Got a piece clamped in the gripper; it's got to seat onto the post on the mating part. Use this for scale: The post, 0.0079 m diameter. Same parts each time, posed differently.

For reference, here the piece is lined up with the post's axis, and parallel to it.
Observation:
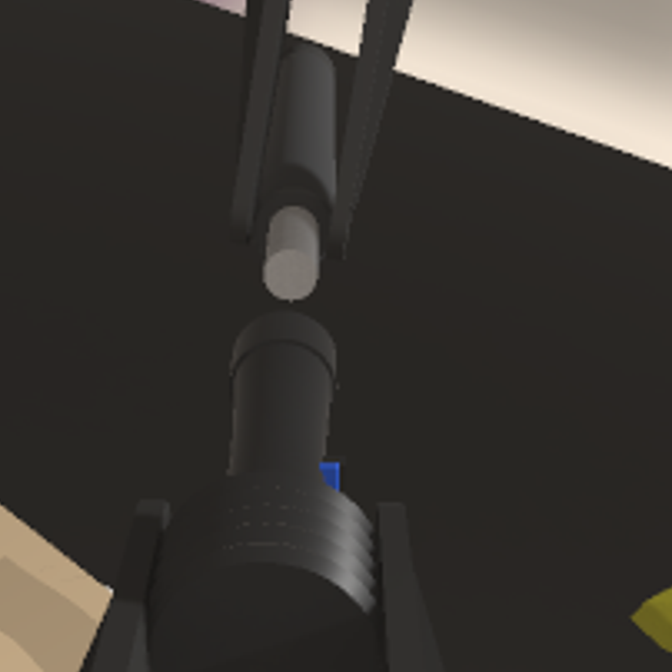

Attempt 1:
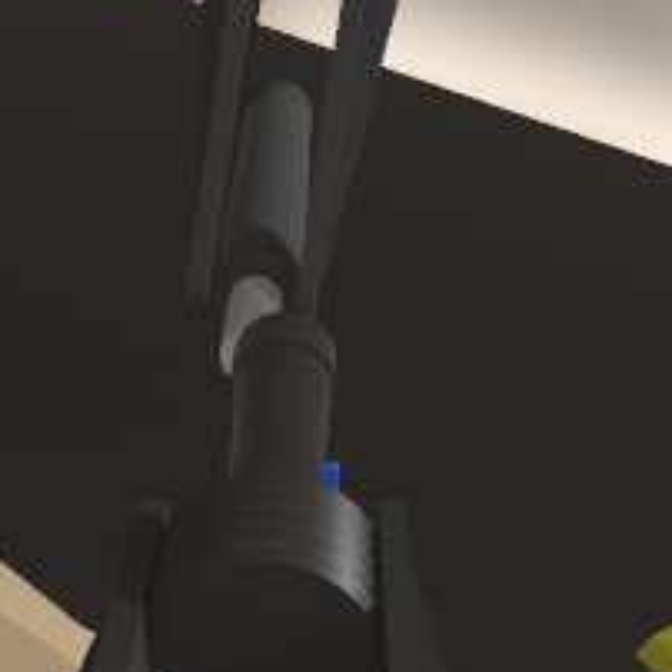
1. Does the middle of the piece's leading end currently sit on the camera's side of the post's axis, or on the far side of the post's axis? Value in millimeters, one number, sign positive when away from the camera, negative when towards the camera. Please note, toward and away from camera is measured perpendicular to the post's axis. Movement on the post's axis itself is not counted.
-3
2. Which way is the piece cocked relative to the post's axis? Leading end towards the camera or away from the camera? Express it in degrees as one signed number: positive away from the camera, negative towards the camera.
0
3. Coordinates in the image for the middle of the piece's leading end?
(284, 358)
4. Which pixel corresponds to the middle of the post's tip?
(249, 357)

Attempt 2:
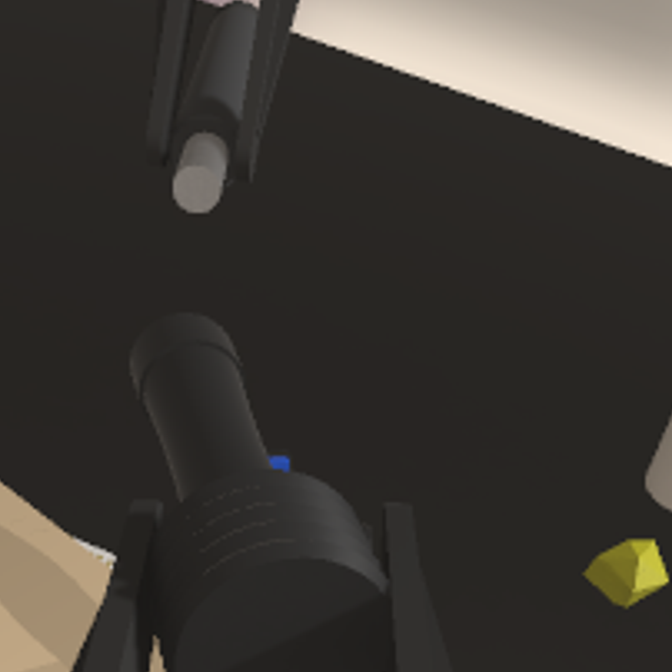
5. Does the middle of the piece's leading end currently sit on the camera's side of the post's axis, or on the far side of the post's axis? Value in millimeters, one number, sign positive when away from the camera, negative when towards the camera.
3
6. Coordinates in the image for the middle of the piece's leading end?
(182, 360)
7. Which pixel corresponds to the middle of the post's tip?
(196, 189)

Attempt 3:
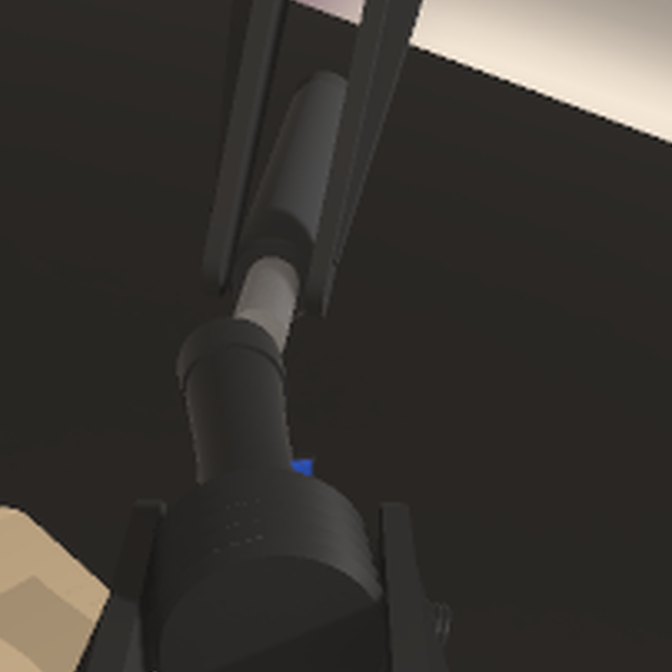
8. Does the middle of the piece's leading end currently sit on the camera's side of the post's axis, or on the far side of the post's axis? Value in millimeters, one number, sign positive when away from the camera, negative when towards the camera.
0
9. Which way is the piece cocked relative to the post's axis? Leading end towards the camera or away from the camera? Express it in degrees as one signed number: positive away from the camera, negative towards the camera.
4
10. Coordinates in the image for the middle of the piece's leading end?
(230, 364)
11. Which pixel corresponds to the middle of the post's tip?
(257, 335)

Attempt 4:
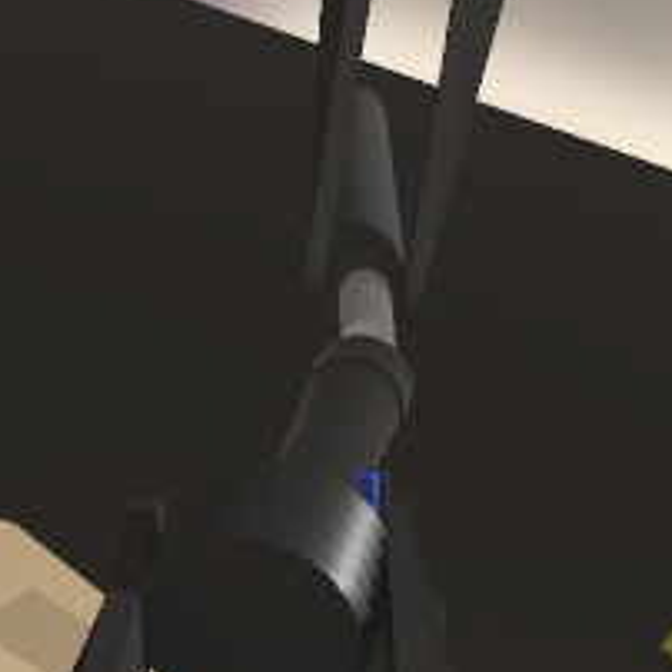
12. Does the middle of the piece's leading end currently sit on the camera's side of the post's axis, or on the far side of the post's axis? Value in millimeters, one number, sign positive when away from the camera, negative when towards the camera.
-3
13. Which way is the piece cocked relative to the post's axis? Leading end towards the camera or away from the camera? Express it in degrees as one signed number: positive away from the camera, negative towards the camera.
5
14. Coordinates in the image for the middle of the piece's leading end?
(361, 383)
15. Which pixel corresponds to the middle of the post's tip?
(367, 345)

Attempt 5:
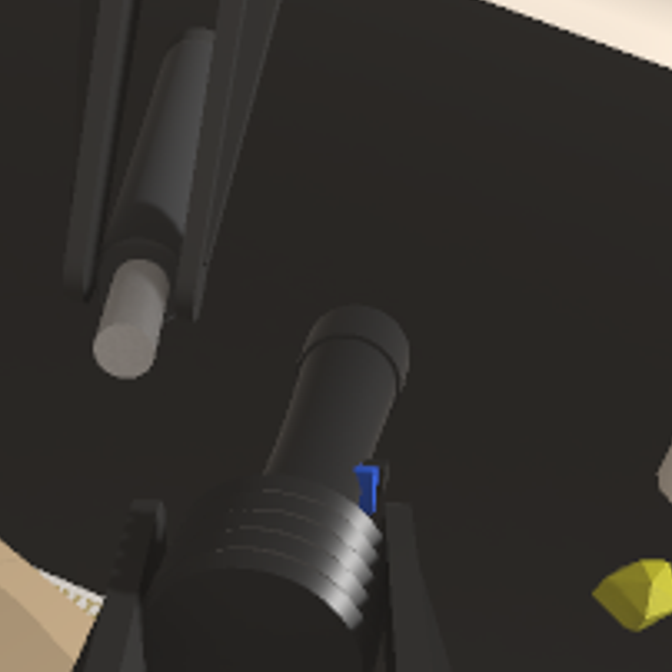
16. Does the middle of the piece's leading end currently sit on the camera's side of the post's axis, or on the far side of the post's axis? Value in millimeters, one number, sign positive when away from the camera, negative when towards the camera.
-5
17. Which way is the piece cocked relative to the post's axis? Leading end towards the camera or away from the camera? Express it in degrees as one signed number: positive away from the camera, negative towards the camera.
1
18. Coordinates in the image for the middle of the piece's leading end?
(358, 352)
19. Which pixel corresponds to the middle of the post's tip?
(124, 351)

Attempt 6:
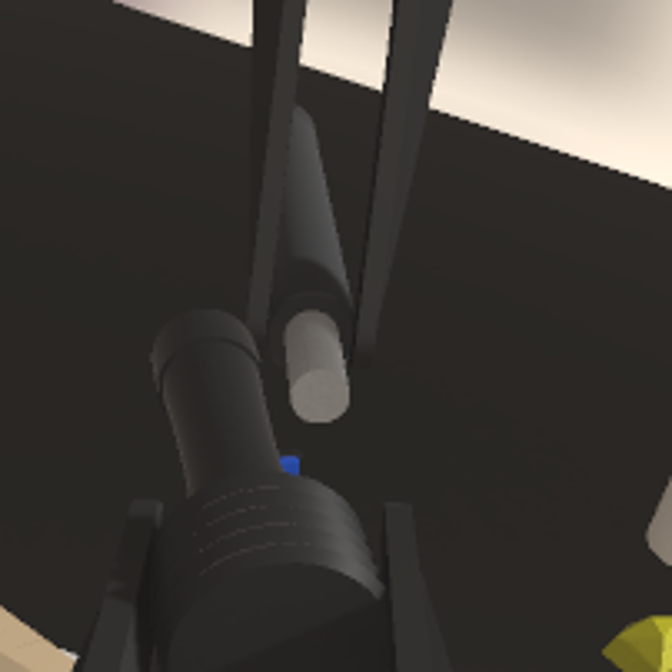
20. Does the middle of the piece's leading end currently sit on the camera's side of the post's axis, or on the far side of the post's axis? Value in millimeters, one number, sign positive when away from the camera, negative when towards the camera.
-7
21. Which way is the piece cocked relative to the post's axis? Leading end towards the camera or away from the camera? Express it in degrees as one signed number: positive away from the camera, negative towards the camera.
-1
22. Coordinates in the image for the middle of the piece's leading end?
(203, 356)
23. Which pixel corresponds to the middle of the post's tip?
(320, 396)

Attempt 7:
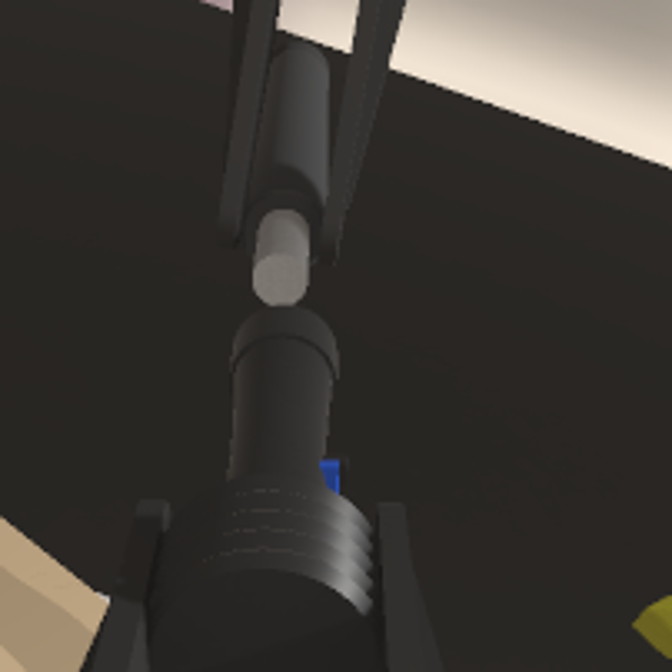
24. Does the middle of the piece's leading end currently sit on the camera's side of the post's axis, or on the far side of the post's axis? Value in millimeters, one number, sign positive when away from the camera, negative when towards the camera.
1
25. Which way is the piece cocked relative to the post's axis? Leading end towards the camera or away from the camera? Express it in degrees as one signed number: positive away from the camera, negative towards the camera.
-1
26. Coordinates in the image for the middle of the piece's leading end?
(285, 351)
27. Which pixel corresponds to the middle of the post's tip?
(279, 280)
